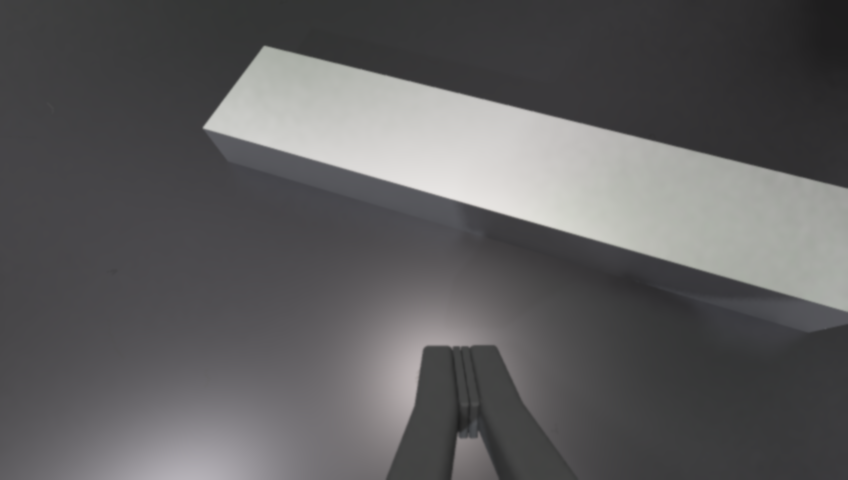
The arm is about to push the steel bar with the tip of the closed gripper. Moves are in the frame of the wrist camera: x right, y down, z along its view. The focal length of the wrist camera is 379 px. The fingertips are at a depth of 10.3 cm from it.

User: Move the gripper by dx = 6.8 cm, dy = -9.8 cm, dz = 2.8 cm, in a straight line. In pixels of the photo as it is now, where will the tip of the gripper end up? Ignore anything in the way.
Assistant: [647, 51]

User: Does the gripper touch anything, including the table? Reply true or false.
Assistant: true

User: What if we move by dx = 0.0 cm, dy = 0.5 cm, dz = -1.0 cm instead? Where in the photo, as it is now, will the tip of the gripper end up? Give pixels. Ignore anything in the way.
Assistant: [463, 395]
